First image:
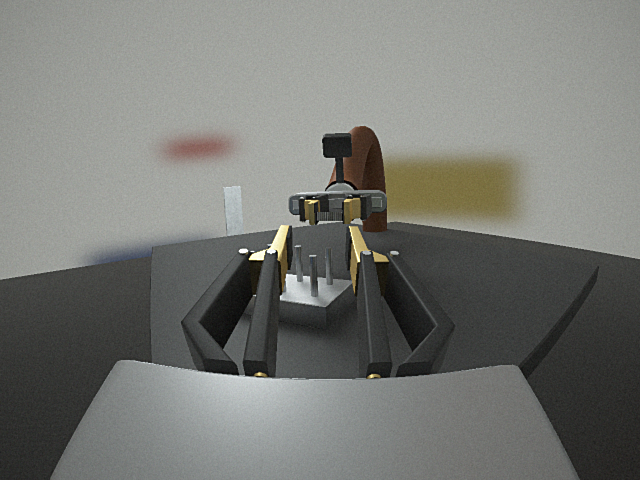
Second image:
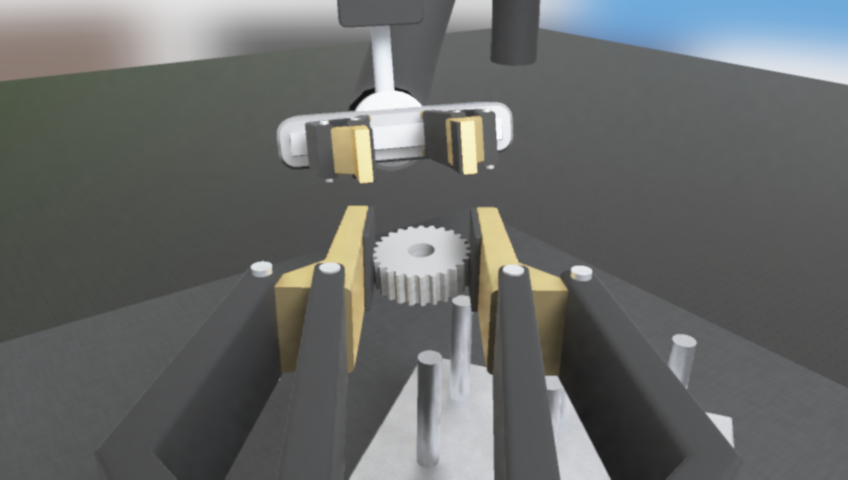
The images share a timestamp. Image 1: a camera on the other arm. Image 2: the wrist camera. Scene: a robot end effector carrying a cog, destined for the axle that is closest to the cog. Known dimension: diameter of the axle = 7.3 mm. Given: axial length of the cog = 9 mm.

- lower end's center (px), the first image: (329, 220)
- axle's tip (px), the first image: (328, 247)
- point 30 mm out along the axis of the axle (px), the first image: (326, 219)
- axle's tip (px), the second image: (429, 357)
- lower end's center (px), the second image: (422, 277)
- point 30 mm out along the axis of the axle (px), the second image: (431, 269)
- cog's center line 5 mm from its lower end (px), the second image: (421, 262)
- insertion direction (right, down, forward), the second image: [-0.01, 0.91, 0.42]
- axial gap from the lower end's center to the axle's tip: 28.2 mm
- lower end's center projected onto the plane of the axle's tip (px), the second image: (421, 360)
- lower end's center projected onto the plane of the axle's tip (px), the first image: (330, 247)

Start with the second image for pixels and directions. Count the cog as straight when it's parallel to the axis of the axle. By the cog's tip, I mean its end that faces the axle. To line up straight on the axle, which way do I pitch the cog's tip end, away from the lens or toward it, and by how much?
Toward the lens, 6°

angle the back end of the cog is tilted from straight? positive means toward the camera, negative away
+6°

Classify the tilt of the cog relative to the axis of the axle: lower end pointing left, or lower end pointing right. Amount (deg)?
right, 3 deg

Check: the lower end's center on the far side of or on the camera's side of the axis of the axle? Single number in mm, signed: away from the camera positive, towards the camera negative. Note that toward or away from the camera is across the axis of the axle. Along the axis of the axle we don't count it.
-1.6

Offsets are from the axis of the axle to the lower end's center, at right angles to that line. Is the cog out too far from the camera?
No

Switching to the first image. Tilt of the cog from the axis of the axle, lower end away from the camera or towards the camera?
towards

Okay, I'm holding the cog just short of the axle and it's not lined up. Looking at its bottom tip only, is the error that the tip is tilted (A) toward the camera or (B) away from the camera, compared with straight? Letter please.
A

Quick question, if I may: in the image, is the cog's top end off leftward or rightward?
It is off 4° rightward.

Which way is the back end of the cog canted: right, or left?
It's canted right.
